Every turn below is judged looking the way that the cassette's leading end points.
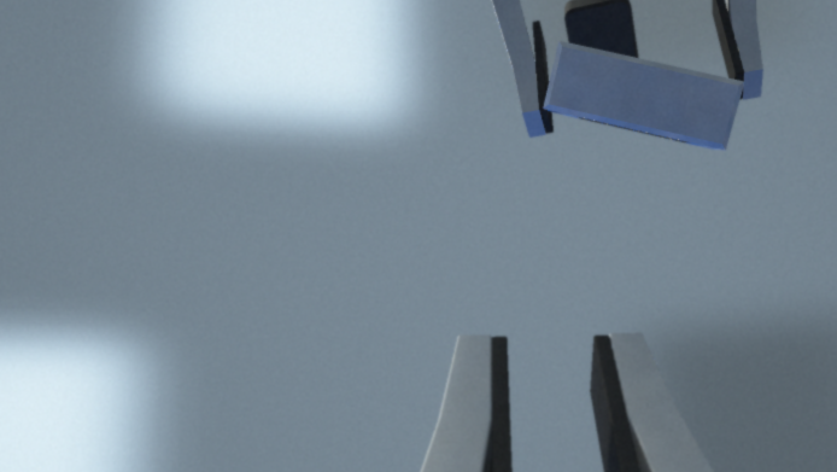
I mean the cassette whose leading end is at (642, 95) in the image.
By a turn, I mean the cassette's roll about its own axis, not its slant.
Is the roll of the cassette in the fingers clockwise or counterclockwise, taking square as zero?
counterclockwise
